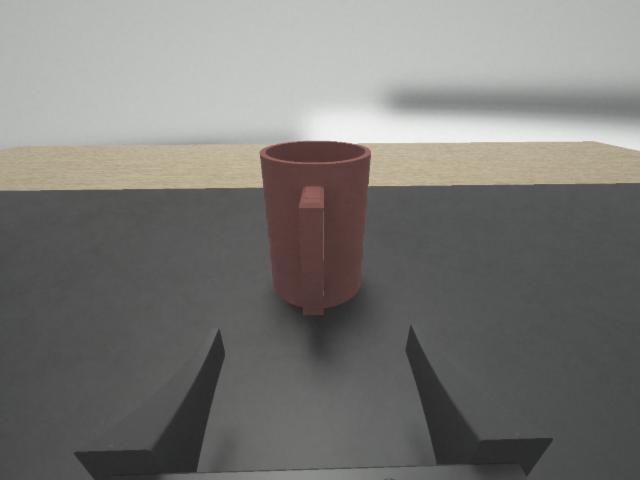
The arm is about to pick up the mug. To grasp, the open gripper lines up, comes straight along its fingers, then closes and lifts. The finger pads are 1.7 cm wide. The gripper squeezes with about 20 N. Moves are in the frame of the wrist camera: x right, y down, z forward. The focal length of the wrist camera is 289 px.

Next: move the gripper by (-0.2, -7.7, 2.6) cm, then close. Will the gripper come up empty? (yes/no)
yes
